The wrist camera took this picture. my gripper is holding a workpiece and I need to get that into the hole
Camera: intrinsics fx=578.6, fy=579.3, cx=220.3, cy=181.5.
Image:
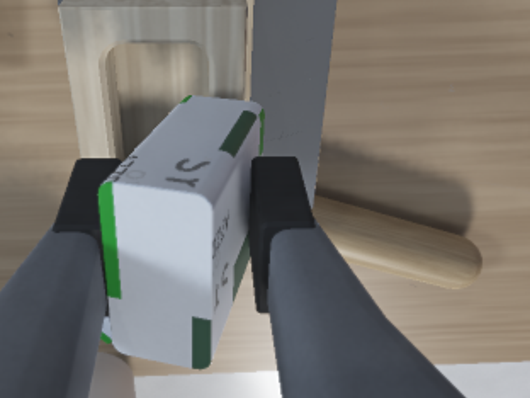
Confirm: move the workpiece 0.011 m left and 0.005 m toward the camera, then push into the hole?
Not yet. Swing the workpiece's tail end 16° right and 5° away from the camera, pivoting on its leading end. Then make that move, and guide it straight in.
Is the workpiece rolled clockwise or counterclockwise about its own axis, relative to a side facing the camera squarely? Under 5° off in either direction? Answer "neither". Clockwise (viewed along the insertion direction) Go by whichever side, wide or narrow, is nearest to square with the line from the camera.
Counterclockwise
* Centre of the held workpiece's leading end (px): (221, 172)
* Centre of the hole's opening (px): (160, 127)
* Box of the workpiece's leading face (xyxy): [180, 93, 265, 244]
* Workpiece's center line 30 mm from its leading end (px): (166, 266)
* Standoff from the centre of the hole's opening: 0.008 m
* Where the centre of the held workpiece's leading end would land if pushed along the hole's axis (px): (220, 151)
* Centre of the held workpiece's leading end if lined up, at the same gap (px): (157, 147)
